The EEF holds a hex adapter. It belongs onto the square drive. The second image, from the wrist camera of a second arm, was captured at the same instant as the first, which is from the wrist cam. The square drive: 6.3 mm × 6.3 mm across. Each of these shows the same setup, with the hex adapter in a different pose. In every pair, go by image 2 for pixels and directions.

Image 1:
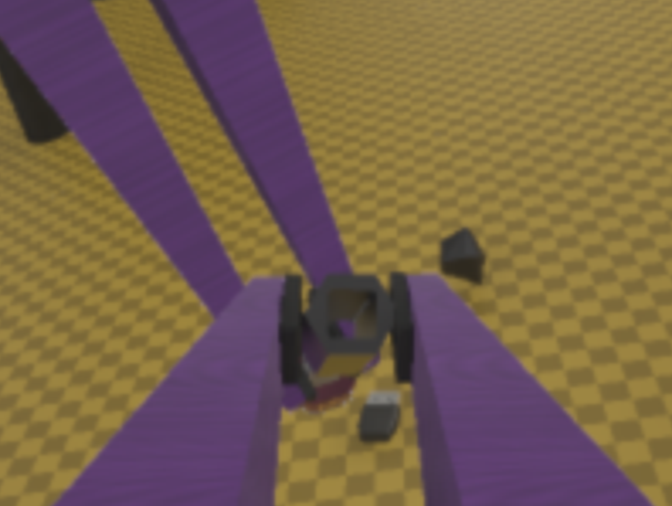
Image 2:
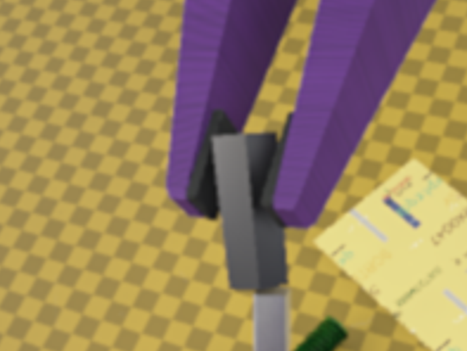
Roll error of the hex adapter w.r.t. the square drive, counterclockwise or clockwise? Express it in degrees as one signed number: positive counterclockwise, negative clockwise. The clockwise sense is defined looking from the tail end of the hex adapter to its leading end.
-17
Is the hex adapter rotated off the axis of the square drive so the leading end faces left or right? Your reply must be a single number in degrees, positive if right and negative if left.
+5
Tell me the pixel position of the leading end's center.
[258, 283]
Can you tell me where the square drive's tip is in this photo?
[272, 291]
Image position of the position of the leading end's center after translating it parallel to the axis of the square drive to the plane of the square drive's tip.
[258, 290]
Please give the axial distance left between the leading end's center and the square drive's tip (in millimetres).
1.4

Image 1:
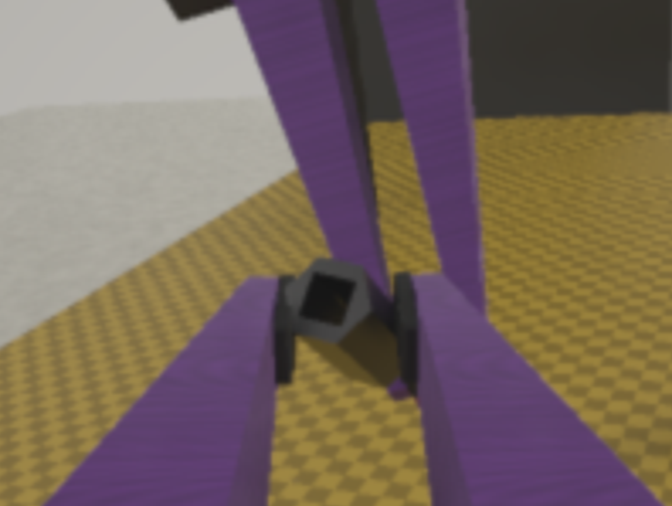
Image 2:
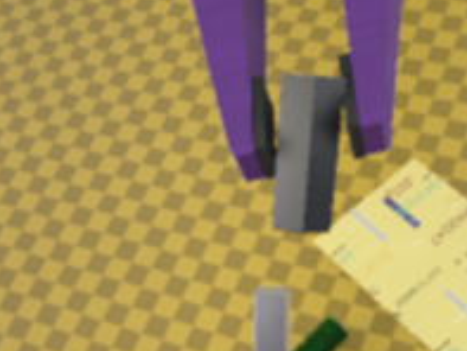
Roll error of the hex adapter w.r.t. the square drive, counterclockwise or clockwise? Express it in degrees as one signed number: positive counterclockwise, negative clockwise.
-20
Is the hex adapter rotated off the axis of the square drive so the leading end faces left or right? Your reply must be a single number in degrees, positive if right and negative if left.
-4
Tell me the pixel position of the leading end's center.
[300, 228]
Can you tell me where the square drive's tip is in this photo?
[272, 291]
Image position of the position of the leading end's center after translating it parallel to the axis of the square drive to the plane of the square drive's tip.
[299, 282]
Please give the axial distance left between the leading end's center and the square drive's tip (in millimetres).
11.0

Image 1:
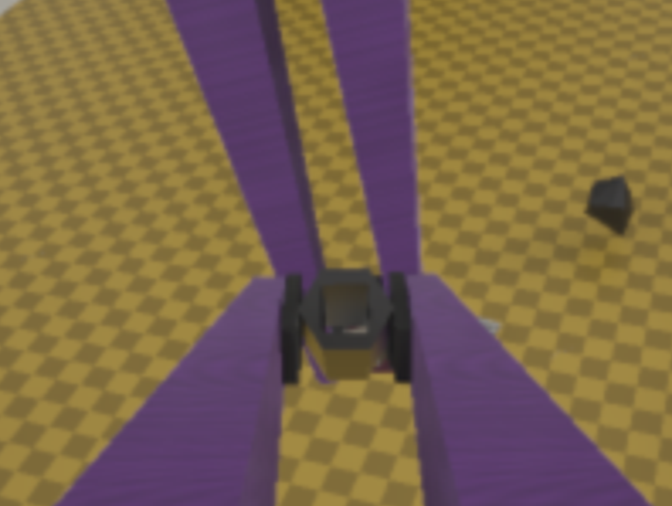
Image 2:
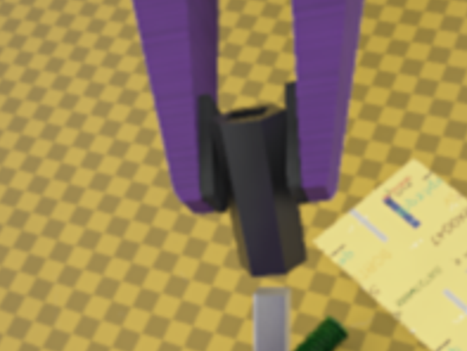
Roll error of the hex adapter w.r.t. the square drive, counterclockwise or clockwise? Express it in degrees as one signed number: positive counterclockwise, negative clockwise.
0
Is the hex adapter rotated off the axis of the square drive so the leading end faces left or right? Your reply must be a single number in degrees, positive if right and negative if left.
+9
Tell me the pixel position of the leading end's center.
[273, 264]
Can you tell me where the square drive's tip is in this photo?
[272, 291]
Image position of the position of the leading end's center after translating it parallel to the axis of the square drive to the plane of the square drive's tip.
[273, 292]
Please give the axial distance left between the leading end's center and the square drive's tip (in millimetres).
5.6
